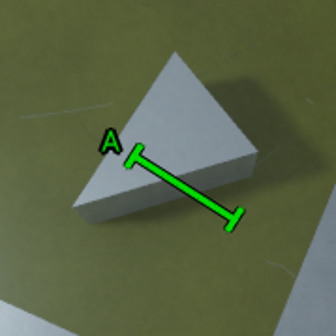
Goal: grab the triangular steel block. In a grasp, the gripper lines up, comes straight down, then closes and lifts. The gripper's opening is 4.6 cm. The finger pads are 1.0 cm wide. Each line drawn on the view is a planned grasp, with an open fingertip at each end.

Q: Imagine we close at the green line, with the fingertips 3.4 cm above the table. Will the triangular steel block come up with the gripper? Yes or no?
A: No
